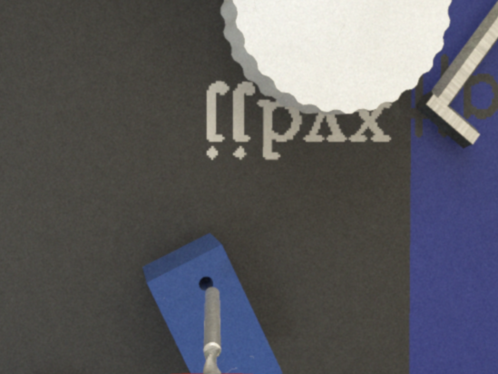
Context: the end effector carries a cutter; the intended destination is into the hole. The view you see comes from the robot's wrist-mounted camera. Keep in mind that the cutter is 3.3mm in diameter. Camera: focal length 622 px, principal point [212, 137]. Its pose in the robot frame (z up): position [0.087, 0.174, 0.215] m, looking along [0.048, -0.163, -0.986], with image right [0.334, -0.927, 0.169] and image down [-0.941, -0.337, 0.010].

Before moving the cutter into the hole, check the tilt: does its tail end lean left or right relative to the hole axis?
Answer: left
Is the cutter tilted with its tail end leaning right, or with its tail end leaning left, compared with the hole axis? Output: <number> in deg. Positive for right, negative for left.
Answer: -10
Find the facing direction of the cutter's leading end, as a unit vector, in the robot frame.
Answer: [0.24, -0.09, -0.97]
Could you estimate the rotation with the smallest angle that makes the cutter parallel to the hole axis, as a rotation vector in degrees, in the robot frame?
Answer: [5, 14, 0]
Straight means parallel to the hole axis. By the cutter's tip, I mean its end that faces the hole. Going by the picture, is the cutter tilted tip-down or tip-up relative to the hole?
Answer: tip-up
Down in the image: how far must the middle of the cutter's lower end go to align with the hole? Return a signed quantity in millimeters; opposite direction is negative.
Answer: 0
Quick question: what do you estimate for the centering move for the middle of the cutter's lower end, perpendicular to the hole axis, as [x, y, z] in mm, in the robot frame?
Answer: [0.0, 0.0, 0.0]
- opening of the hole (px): [206, 283]
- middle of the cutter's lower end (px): [212, 293]
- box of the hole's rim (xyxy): [198, 276, 213, 291]
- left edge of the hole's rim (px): [198, 284]
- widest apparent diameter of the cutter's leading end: 15 px
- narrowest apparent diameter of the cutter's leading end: 13 px
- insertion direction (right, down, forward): [-0.17, -0.01, 0.99]
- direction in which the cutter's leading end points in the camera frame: [0.00, -0.20, 0.98]
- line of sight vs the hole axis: 17 degrees
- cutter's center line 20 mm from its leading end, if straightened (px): [229, 319]
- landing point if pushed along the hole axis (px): [205, 283]
